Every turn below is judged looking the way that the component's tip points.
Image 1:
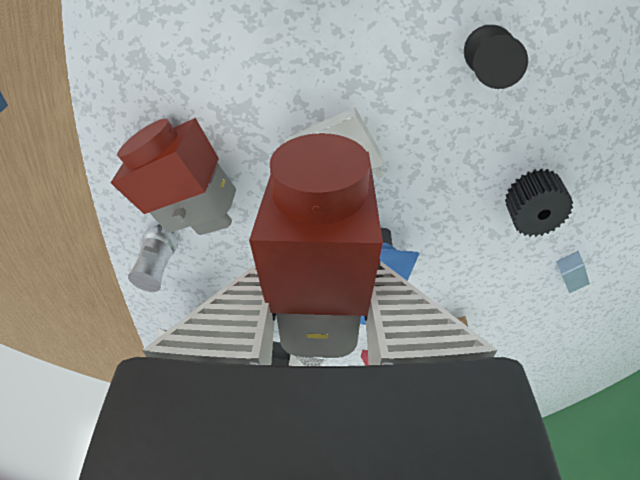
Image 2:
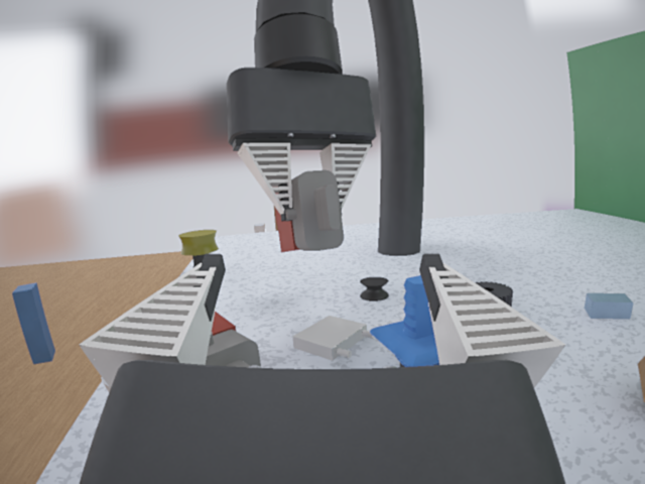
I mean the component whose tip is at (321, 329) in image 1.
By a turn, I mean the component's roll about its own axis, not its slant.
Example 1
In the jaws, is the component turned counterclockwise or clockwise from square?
clockwise

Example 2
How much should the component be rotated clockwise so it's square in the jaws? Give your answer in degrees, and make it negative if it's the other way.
-3
